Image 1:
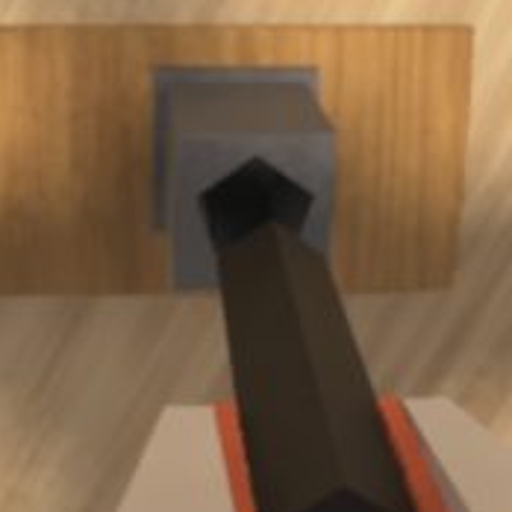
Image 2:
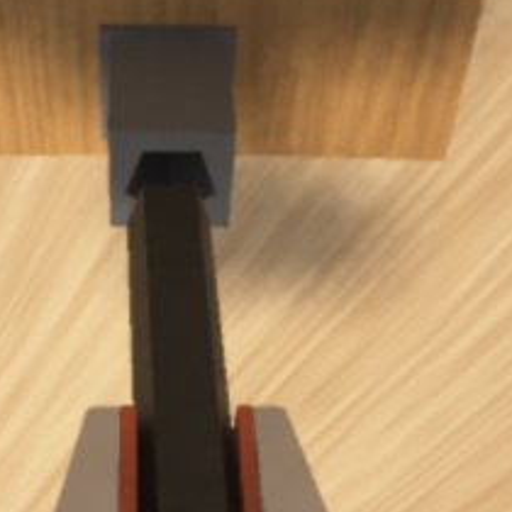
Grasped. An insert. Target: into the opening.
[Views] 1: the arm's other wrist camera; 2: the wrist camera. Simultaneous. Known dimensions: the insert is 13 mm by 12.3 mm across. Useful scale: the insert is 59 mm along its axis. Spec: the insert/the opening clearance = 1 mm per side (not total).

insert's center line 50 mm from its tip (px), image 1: (323, 498)
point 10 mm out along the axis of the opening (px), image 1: (263, 243)
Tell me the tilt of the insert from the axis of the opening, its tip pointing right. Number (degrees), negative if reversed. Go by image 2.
-1.4
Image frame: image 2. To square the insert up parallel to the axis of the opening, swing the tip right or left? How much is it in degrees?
right, 1.4°
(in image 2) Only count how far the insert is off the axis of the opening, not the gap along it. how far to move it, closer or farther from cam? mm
farther, 3.4 mm
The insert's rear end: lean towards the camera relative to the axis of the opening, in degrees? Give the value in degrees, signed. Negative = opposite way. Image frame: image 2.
-0.6
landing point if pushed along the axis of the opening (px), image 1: (259, 239)
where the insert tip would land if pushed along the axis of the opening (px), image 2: (166, 166)
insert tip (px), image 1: (269, 272)
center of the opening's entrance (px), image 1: (254, 214)
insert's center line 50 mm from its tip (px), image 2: (188, 493)
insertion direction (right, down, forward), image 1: [0.00, -0.19, 0.98]
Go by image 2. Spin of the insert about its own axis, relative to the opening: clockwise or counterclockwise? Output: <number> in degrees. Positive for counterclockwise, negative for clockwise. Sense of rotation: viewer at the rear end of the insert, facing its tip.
0.0
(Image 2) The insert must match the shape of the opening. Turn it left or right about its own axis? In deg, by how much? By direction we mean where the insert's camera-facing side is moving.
0.0°
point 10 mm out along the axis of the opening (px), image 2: (172, 223)
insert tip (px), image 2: (168, 212)
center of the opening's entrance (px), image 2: (170, 181)
